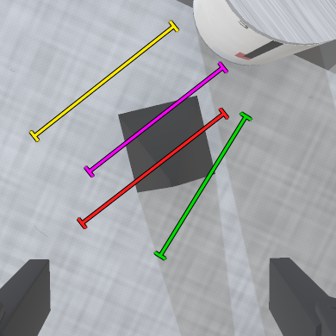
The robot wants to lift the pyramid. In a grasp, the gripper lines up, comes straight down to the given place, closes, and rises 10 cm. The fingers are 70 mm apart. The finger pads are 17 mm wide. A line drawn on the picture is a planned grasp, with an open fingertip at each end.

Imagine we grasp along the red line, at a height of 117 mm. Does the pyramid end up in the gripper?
Yes
